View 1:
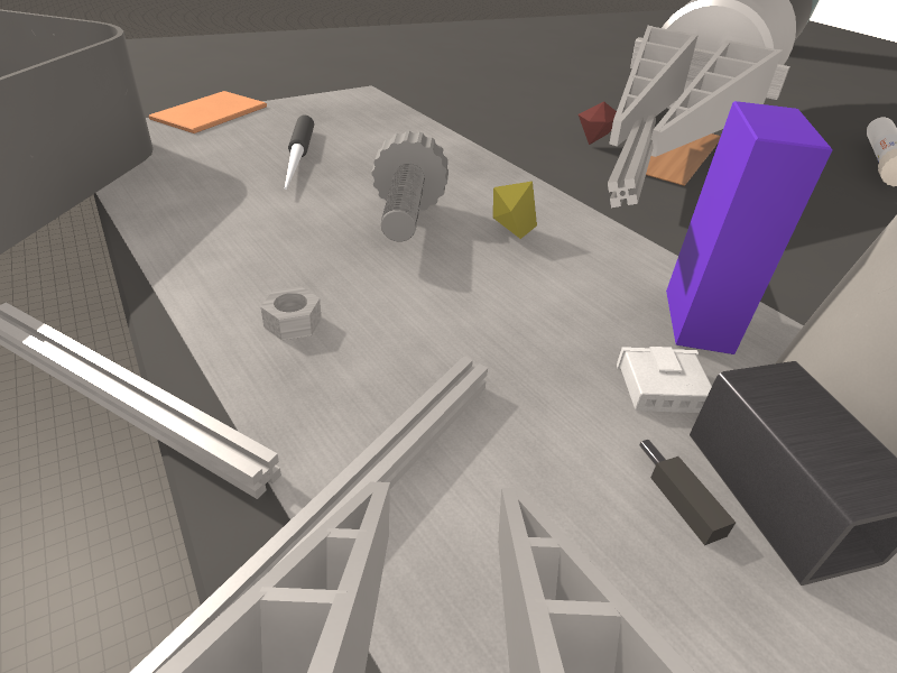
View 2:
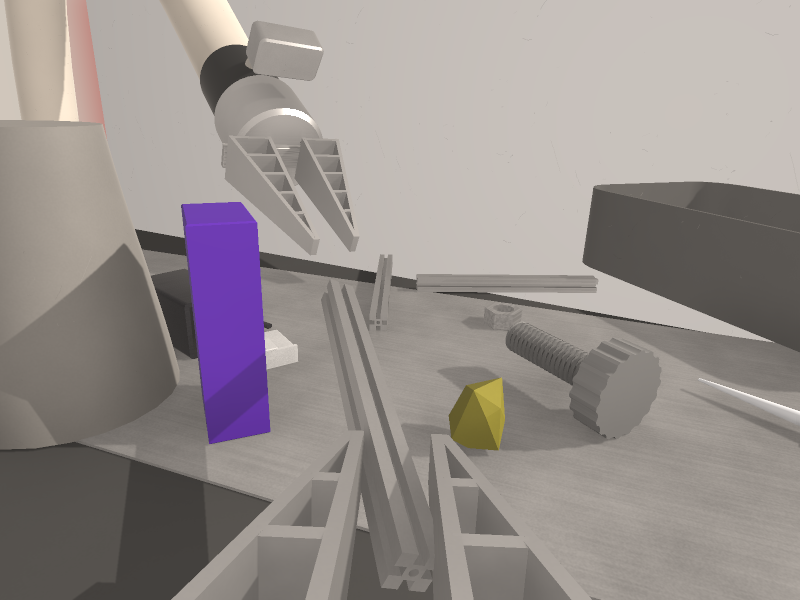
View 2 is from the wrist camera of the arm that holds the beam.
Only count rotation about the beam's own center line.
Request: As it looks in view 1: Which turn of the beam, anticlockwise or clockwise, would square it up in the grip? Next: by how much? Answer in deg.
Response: Clockwise, 23°
